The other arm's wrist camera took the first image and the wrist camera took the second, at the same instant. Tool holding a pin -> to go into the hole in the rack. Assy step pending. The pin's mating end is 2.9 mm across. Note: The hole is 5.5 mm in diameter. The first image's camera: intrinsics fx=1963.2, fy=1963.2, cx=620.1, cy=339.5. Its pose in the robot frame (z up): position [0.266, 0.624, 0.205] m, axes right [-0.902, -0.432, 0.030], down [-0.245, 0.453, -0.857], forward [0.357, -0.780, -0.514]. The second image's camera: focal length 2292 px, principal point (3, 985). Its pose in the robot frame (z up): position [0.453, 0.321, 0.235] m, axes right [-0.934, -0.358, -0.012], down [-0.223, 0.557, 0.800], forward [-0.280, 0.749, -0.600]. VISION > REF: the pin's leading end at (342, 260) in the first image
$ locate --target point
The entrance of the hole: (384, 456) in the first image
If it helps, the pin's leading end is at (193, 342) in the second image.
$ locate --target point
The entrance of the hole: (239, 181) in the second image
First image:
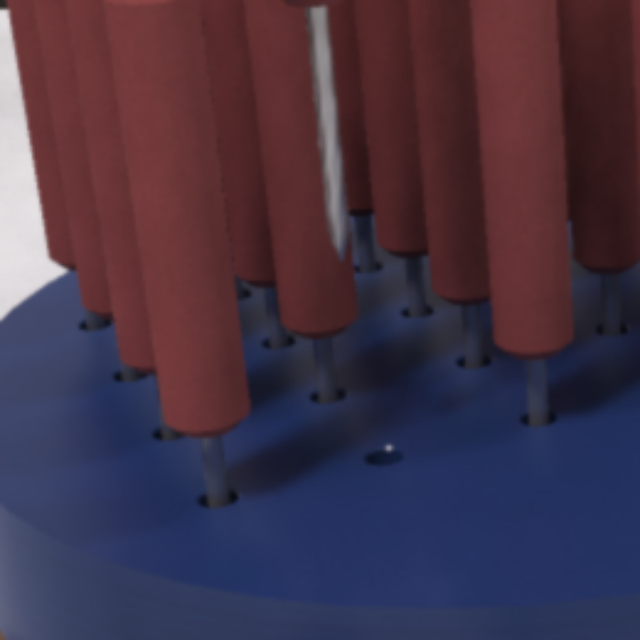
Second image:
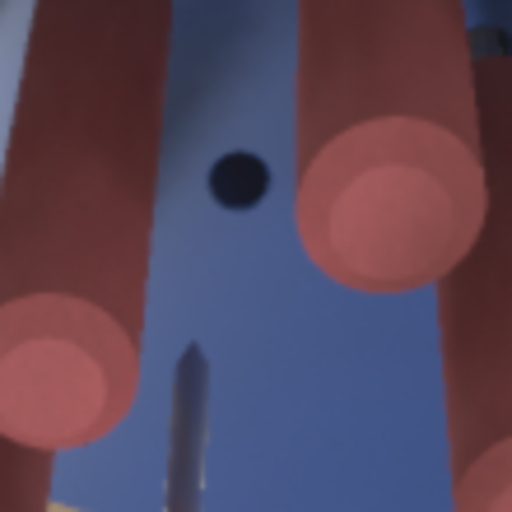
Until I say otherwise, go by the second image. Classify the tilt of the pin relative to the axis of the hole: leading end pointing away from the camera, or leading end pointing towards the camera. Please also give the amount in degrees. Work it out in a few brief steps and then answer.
If it were straight, the pin would be seen about 30° from end-on
It's seen about 30° from end-on
Its tail end leans 30 - 30 = 0°
Final answer: 0°
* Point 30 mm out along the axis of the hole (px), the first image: (365, 256)
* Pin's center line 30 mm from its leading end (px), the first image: (319, 43)
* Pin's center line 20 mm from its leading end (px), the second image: (185, 476)
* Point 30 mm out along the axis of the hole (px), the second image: (232, 350)
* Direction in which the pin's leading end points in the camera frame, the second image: [0.09, -0.71, 0.70]
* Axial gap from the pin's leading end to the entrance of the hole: 29.4 mm
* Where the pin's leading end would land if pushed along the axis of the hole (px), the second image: (204, 177)
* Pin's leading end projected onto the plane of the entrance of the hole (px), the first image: (361, 455)
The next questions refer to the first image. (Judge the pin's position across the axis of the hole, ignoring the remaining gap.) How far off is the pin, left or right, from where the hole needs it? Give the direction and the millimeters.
3.1 mm left
